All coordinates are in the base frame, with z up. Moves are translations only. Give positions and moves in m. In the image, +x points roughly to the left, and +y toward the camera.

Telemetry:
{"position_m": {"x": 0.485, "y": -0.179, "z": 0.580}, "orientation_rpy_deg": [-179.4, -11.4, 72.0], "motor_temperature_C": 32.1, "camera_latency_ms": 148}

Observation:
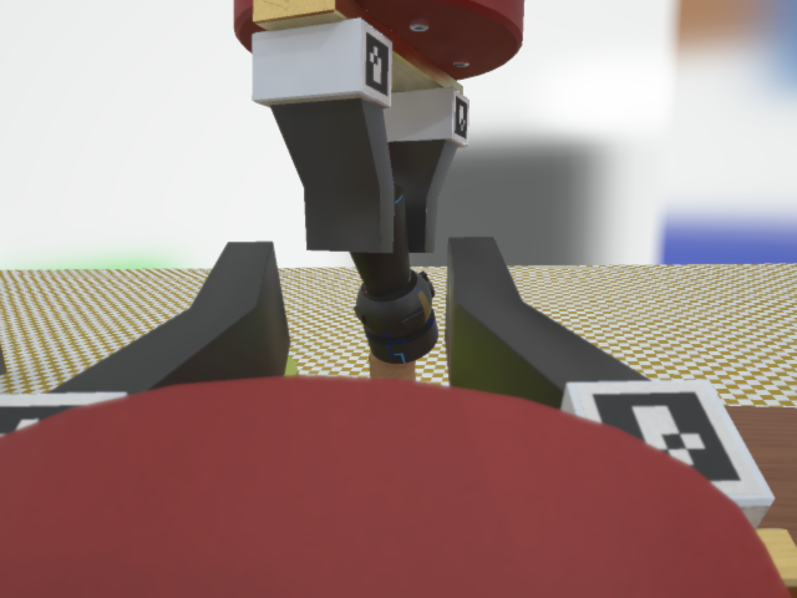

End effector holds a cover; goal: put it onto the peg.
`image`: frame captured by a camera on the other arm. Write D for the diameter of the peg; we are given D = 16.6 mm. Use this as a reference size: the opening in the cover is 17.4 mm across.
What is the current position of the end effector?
{"x": 0.485, "y": -0.179, "z": 0.580}
